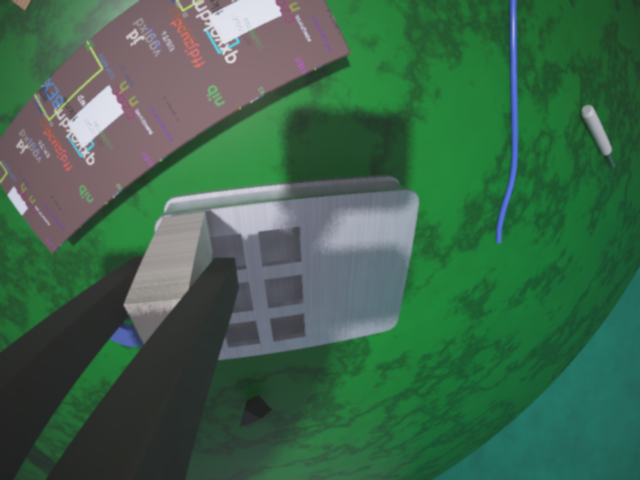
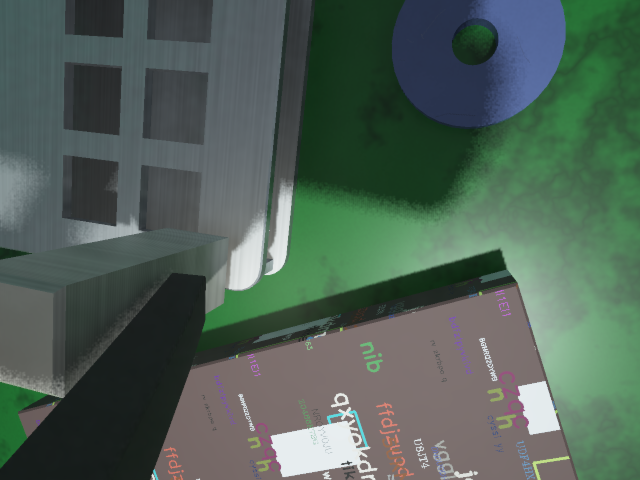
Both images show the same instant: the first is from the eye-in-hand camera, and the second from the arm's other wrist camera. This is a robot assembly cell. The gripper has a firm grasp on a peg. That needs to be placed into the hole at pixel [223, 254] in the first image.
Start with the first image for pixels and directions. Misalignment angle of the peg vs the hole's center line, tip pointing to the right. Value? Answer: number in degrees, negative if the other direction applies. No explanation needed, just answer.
0

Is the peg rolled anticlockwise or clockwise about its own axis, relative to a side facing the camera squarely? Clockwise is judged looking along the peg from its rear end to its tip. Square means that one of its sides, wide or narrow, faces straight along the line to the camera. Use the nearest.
anticlockwise

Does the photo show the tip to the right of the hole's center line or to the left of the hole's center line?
left

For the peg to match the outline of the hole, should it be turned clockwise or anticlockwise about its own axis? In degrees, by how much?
0°

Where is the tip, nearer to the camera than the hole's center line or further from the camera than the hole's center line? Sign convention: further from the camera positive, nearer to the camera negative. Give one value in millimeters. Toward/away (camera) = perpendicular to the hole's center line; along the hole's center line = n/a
-9

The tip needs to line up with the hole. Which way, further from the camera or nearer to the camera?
further

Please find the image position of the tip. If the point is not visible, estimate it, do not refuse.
(188, 232)

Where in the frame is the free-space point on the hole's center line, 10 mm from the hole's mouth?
(222, 269)

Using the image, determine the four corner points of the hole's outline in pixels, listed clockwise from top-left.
(199, 238), (241, 233), (246, 269), (207, 274)

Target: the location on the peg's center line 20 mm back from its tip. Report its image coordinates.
(179, 263)

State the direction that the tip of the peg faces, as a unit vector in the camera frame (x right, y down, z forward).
[-0.24, -0.48, 0.84]

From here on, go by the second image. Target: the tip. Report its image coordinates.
(197, 264)

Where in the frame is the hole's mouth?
(169, 202)

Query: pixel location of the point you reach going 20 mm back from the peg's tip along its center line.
(144, 284)

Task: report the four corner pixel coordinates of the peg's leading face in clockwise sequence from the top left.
(173, 231), (226, 240), (222, 297), (170, 287)

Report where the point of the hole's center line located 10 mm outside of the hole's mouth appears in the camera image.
(143, 204)

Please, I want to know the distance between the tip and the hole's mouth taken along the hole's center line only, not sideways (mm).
4 mm

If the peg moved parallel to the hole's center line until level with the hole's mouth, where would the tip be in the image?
(206, 261)

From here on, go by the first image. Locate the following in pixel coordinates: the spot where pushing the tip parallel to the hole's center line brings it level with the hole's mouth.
(189, 228)
